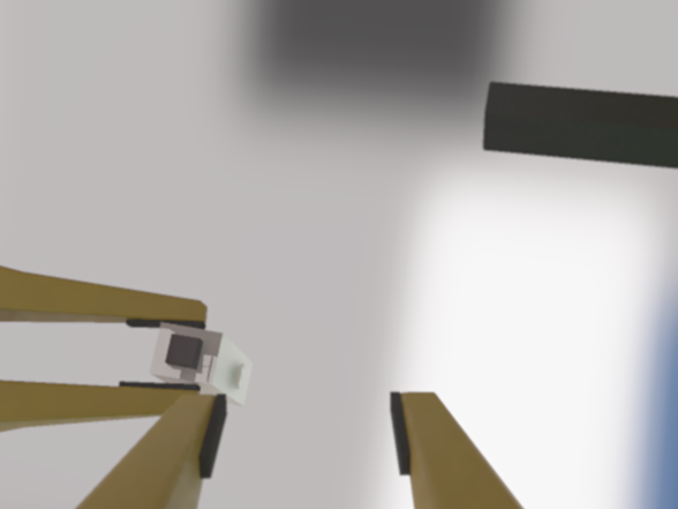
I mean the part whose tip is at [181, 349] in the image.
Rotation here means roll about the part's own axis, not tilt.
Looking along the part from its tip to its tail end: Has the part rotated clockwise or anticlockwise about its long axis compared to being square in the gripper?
clockwise

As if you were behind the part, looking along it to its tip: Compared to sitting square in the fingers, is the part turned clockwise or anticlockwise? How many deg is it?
anticlockwise, 8 degrees
